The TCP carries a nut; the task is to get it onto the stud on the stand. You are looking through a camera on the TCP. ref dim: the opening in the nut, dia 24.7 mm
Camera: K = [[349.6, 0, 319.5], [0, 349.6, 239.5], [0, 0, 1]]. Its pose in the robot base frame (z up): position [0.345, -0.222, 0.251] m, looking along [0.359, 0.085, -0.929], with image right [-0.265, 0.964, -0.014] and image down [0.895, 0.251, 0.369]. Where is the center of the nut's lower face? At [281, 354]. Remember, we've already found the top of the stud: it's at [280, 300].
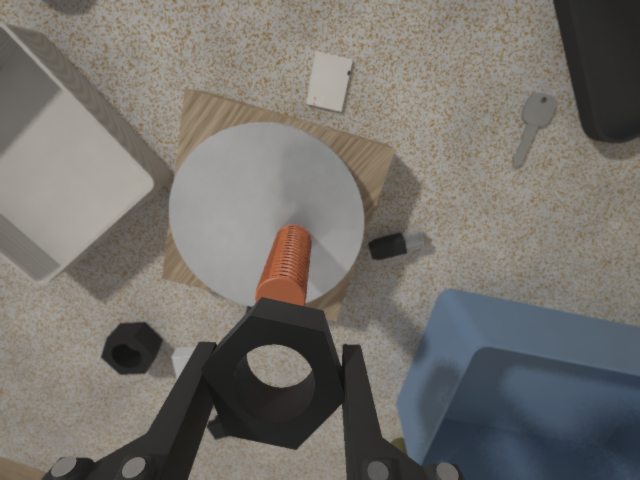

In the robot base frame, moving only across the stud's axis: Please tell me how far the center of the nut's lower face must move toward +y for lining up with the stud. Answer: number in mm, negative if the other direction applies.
-4.6

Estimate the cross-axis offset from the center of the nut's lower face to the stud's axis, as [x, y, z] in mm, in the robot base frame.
[1.1, -4.6, 0.0]

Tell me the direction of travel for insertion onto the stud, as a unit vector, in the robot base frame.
[0.00, 0.00, -1.00]

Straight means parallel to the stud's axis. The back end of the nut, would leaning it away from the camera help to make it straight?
Yes

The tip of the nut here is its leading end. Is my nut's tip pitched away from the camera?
Yes.

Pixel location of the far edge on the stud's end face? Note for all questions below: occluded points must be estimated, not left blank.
[276, 320]

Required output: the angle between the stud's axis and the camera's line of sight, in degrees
32 degrees

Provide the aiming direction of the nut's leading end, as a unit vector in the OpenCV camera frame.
[0.00, -0.11, 0.99]

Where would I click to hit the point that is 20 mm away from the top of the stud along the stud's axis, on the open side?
[274, 326]

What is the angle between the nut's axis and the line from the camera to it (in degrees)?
25 degrees

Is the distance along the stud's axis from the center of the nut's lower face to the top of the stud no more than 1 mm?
No

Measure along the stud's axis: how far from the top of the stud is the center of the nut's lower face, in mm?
36.2 mm

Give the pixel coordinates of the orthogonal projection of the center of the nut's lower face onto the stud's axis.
[267, 354]

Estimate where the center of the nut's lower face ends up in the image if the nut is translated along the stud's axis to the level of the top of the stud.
[290, 300]
